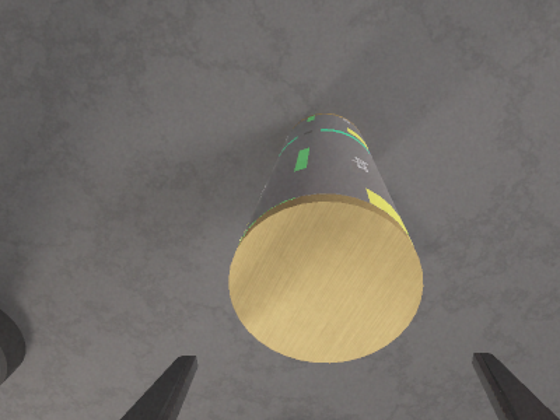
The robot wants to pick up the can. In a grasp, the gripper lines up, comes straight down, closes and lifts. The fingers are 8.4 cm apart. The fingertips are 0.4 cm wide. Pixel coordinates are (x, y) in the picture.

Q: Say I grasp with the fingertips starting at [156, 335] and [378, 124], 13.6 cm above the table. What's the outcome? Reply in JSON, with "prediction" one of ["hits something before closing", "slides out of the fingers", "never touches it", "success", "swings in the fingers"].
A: {"prediction": "never touches it"}
